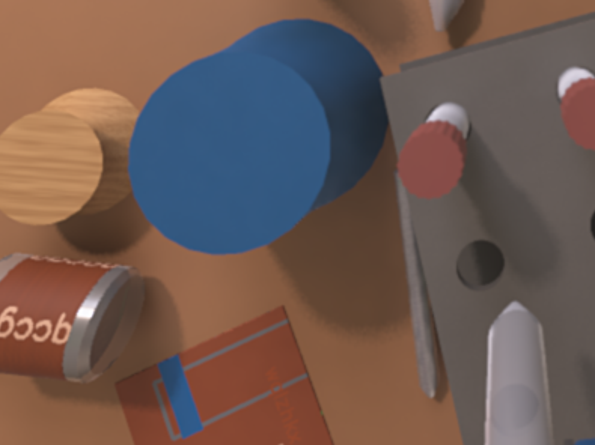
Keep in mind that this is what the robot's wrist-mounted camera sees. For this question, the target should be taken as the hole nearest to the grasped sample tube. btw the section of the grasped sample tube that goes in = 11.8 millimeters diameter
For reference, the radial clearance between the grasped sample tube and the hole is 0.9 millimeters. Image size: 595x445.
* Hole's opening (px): (480, 265)
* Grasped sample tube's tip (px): (515, 308)
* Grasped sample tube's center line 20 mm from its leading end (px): (516, 367)
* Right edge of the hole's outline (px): (504, 265)
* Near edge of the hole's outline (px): (482, 239)
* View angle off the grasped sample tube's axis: 31°
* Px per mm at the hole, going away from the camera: 3.8
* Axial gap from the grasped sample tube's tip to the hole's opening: 28.8 mm
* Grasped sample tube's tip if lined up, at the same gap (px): (474, 319)
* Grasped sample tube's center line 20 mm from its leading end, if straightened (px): (515, 358)
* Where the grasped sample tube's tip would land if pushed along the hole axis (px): (514, 255)
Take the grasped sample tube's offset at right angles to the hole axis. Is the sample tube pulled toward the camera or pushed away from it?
pulled
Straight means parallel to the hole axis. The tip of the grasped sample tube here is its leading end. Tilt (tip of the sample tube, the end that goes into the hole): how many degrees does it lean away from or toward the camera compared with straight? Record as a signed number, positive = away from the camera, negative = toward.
-5°
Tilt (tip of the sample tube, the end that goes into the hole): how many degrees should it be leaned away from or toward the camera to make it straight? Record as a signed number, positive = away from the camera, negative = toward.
5°
